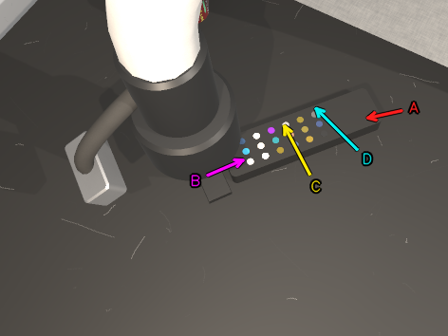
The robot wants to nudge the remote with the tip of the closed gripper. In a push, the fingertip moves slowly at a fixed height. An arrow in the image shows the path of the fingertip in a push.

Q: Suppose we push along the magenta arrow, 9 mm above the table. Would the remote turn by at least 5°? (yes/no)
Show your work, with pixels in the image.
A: The push goes from [207, 175] to [242, 160].
In the image, it goes mostly right.
The center of mass is at [301, 134].
The push's line passes through the center of mass.
Pushing right, through the center of mass, slides it with almost no turn.
Answer: no
